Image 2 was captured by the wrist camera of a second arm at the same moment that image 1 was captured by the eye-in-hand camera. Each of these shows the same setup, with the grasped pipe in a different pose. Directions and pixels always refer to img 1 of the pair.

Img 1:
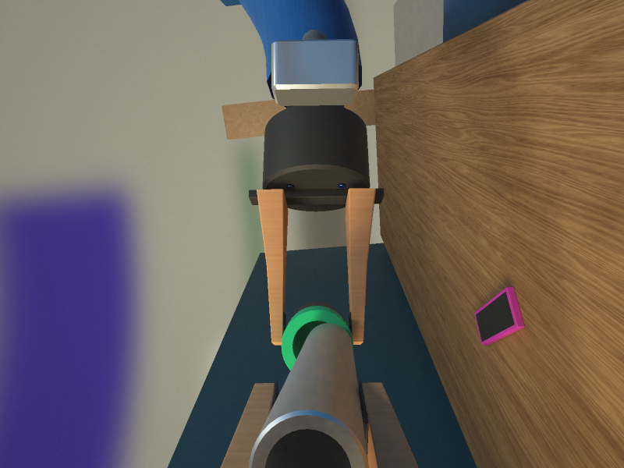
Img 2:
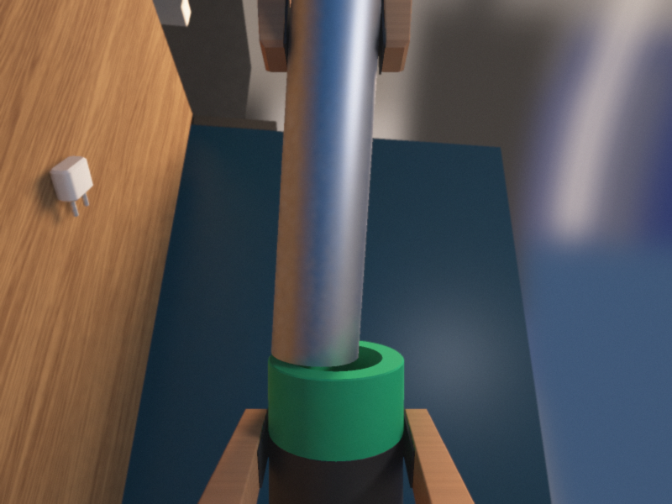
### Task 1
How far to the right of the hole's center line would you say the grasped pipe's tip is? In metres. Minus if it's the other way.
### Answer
0.0062
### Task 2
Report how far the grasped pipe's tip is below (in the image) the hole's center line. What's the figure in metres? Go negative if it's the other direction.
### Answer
0.0003
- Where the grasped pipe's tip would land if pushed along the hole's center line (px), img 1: [328, 346]
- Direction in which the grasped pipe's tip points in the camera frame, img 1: [0.08, 0.09, 0.99]

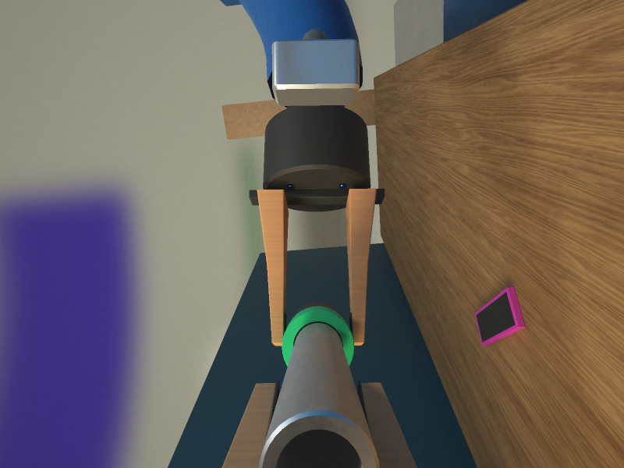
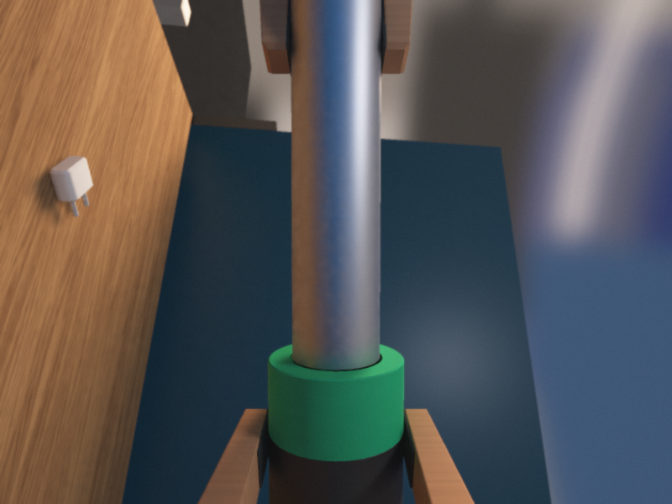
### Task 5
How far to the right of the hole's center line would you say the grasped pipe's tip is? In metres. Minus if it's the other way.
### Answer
0.0000
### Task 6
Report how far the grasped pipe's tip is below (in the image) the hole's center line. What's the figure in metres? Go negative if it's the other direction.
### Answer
0.0000
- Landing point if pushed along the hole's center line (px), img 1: [318, 346]
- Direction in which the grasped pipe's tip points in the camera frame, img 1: [0.01, 0.09, 1.00]

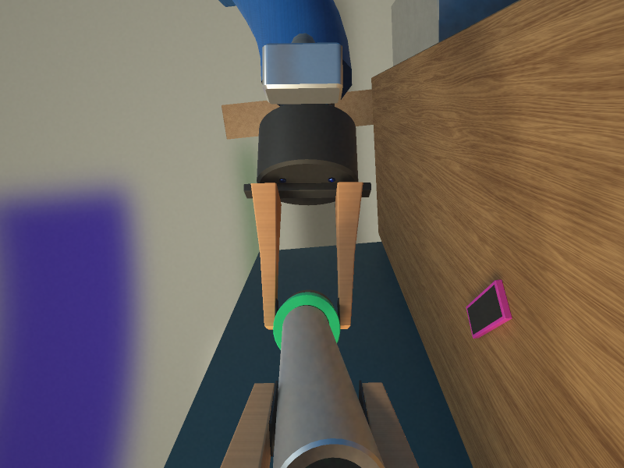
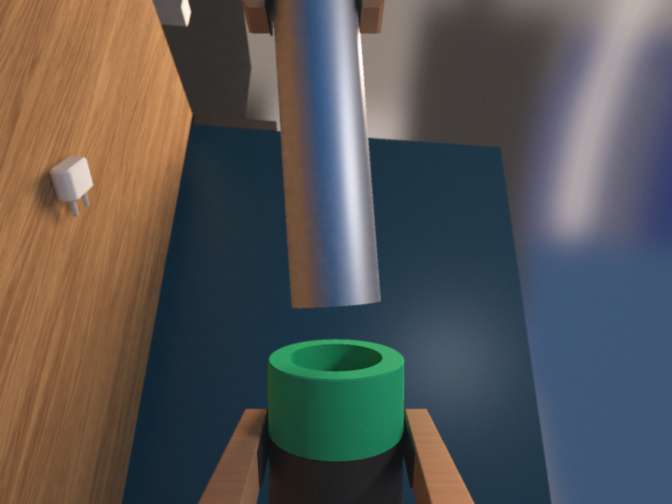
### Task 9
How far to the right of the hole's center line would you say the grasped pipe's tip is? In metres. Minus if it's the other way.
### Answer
-0.0001
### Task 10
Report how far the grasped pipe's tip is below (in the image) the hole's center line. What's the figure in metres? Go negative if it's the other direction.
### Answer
-0.0023
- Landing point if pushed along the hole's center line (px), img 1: [306, 324]
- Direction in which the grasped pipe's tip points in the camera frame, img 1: [-0.06, -0.03, 1.00]
